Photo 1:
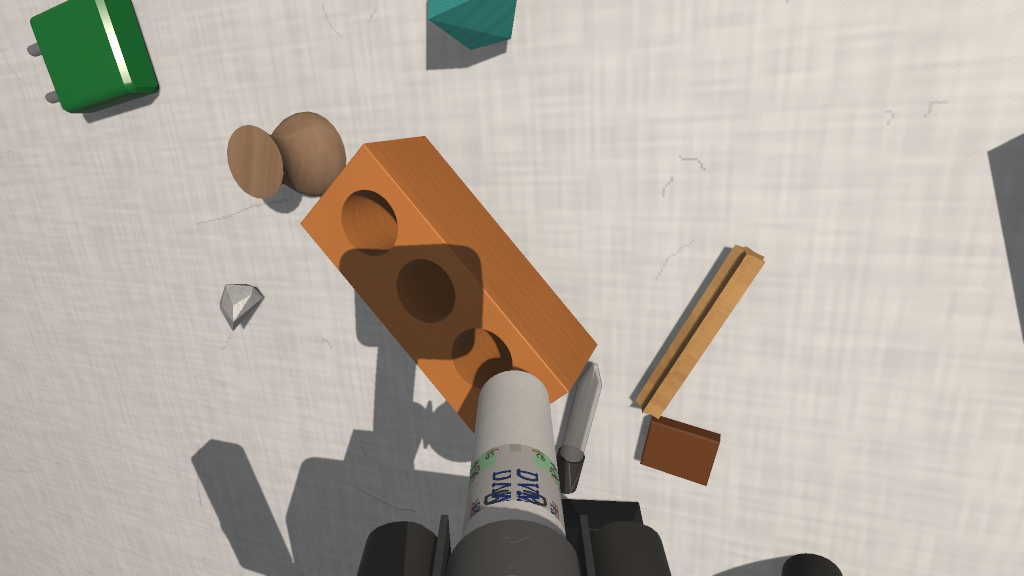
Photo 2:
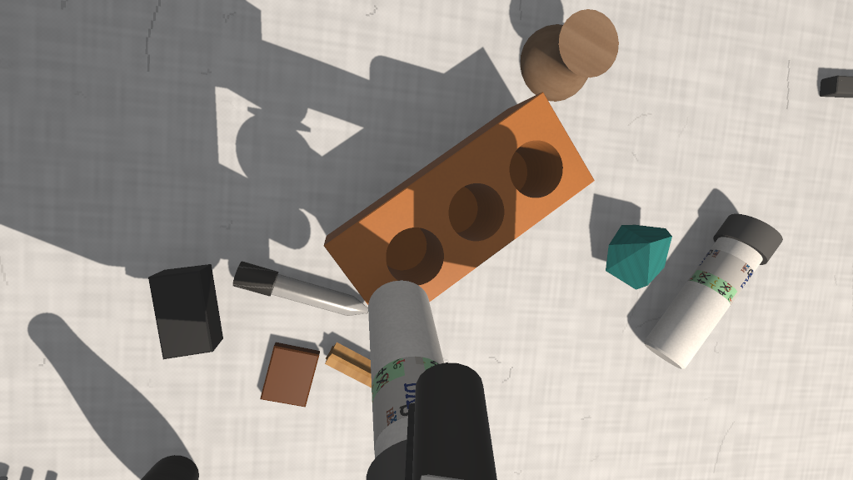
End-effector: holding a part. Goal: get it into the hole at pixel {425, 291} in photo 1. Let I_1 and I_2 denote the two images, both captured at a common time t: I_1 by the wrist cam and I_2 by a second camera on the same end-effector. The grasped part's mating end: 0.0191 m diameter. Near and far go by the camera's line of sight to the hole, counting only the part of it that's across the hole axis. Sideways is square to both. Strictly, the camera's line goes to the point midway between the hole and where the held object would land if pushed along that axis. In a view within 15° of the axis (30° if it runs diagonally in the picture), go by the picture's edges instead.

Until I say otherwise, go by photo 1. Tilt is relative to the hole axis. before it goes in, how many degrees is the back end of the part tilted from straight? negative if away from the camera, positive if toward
+16.4°

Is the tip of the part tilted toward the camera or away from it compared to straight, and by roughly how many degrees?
Away from the camera, 16.4°

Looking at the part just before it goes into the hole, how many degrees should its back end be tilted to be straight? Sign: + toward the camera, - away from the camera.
-16.4°

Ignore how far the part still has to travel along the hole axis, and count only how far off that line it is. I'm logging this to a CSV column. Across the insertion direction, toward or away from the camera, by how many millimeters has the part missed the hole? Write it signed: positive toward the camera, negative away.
5.6

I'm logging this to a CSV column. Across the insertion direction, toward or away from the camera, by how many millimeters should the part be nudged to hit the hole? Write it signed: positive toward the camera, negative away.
-5.6

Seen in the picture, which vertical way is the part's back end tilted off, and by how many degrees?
Down, 14.6°

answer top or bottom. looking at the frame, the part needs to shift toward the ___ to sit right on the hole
top

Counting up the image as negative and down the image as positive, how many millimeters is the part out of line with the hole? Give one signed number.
+39.6 mm
